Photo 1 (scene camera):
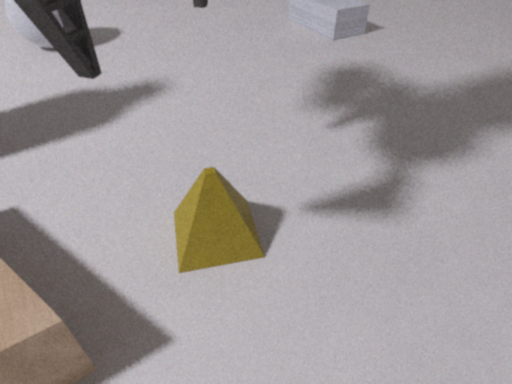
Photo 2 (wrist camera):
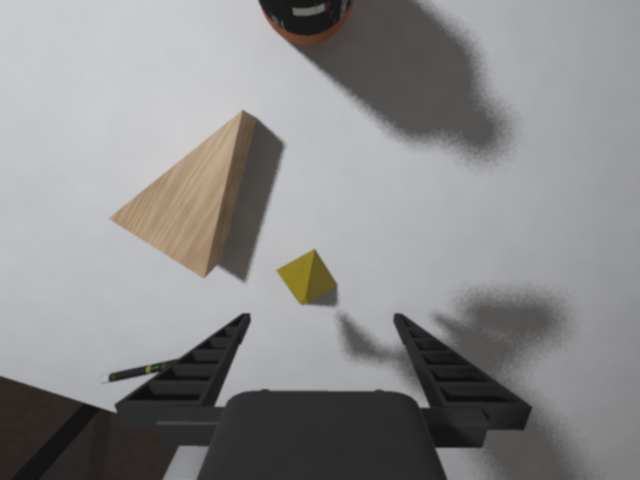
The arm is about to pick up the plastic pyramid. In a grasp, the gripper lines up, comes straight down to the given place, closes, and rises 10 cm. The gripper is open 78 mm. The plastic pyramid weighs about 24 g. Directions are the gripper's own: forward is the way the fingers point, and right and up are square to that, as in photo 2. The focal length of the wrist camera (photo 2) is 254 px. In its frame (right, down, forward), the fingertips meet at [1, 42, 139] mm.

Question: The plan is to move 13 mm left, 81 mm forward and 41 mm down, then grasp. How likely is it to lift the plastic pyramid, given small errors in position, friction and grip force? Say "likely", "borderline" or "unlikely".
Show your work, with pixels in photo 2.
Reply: Open fingertips: [264, 302] and [350, 302]
Their height above the table: 13 mm
Way in: clear.
The fingers overlap it by 8 mm from their tips.
They meet a corner or a slope.
That's too steep for friction to hold.
Answer: unlikely

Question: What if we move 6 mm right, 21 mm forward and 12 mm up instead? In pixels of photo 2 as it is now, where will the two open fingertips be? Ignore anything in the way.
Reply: [268, 279] and [396, 279]

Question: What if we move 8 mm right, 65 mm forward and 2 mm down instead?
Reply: [282, 269] and [381, 269]

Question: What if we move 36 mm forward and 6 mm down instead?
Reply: [265, 292] and [378, 292]

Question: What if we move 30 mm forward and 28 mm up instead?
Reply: [259, 250] and [384, 250]

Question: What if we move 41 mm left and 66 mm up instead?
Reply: [150, 196] and [317, 196]

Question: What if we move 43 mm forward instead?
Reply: [266, 280] and [377, 280]
